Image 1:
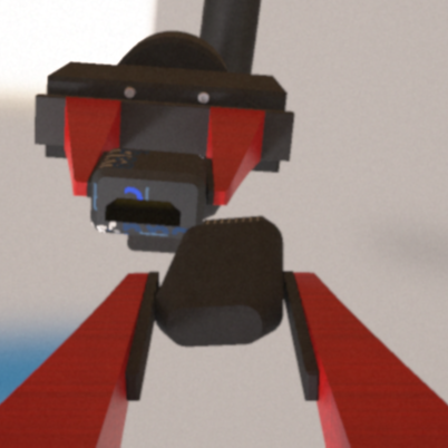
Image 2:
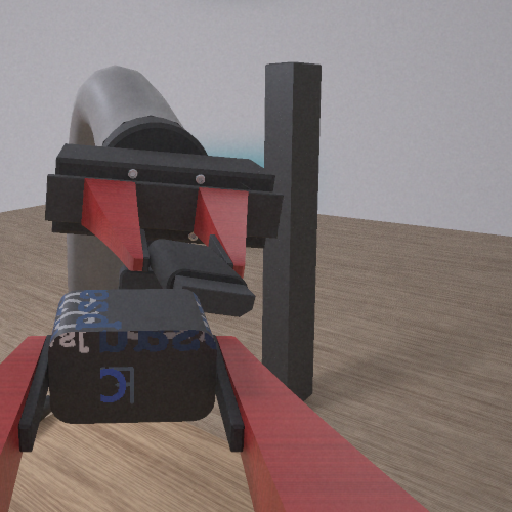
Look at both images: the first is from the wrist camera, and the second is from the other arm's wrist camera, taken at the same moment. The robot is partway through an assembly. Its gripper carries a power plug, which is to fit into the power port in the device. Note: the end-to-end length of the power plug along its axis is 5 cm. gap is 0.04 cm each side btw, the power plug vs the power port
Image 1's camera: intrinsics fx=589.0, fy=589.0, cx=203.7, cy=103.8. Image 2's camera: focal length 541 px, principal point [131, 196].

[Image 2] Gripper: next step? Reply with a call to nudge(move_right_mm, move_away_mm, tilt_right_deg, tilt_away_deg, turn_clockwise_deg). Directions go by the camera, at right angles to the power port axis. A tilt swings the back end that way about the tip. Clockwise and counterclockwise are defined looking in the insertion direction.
nudge(-25.1, -11.3, 7, 0, 11)
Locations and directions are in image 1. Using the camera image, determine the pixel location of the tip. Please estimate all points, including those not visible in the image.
[234, 229]
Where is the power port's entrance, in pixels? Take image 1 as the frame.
[143, 211]
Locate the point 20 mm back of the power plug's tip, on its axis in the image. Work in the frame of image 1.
[228, 260]
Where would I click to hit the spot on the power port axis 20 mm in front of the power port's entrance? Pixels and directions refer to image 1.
[133, 239]
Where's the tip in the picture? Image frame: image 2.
[217, 302]
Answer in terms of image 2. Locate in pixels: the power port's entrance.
[125, 318]
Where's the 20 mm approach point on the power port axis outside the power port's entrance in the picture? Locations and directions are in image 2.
[123, 287]
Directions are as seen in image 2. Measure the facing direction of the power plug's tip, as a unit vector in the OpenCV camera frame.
[0.15, 0.19, -0.97]
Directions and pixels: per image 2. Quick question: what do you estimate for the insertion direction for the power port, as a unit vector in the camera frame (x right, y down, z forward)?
[0.04, 0.23, -0.97]
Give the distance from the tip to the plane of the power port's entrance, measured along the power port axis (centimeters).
1.87
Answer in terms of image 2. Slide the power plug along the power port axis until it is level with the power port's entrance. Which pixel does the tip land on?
[231, 333]
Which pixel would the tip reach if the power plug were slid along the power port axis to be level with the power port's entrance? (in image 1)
[233, 204]
